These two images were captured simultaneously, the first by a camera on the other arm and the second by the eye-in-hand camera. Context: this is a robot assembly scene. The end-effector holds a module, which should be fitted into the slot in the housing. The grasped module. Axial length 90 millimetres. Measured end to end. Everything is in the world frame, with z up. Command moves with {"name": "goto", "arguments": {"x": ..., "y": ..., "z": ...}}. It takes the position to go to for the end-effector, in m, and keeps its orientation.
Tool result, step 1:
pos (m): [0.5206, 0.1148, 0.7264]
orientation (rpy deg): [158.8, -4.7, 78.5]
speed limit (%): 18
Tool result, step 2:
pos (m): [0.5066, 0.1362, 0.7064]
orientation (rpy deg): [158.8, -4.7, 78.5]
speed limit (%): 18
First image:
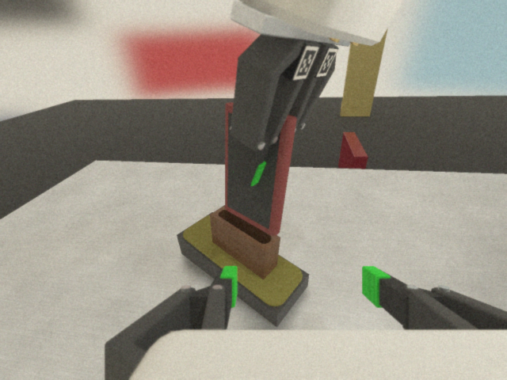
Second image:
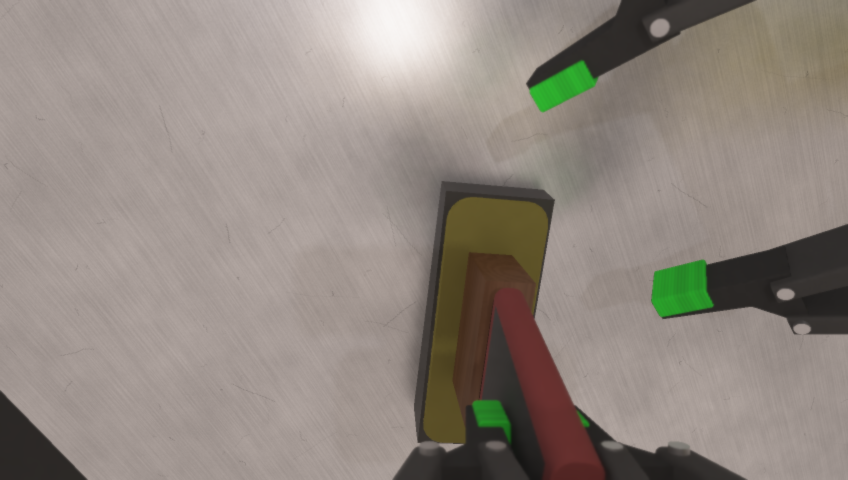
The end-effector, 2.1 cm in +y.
{"name": "goto", "arguments": {"x": 0.5066, "y": 0.1572, "z": 0.7064}}

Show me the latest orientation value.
[158.8, -4.7, 78.5]
